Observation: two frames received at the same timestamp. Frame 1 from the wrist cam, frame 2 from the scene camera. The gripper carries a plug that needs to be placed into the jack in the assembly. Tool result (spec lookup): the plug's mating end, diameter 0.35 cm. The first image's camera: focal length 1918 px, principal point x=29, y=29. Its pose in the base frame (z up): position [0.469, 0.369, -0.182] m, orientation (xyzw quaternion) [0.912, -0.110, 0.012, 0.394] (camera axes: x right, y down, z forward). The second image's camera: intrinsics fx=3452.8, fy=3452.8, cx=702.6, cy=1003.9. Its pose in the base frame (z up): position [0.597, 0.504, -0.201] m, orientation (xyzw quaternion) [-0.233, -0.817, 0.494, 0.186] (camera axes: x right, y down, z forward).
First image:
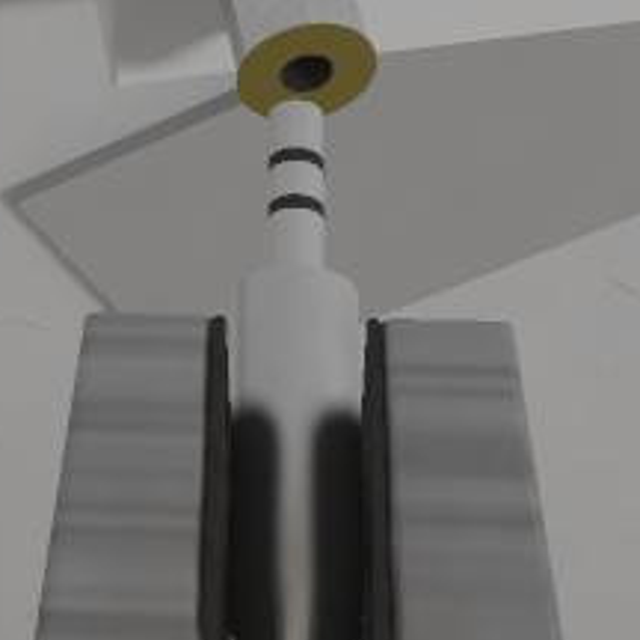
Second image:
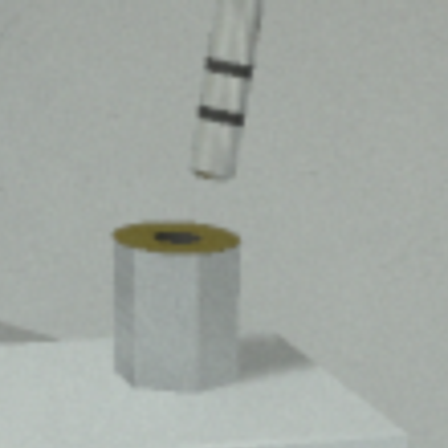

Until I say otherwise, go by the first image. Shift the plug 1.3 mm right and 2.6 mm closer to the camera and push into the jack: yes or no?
No. That move goes the wrong way. Swing the plug's rear end 12.5° right and 3.3° closer to the camera, pivoting on its tip. Move the plug 1.3 mm right and 2.6 mm farther from the camera. Then push it straight in.
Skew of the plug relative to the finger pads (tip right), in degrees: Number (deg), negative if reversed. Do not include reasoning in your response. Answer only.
0.0
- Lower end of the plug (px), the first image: x=296, y=109
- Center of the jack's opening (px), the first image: x=306, y=73
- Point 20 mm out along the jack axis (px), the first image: x=374, y=313
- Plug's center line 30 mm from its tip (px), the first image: x=295, y=547
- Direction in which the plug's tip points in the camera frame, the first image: [0.09, -0.79, 0.60]
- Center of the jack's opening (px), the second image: x=176, y=238
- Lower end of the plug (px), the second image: x=210, y=178
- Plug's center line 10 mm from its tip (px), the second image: x=233, y=43
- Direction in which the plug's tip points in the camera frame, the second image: [-0.20, 0.94, 0.26]
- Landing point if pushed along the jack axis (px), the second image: x=210, y=244
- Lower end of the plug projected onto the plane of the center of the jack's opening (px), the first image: x=280, y=53
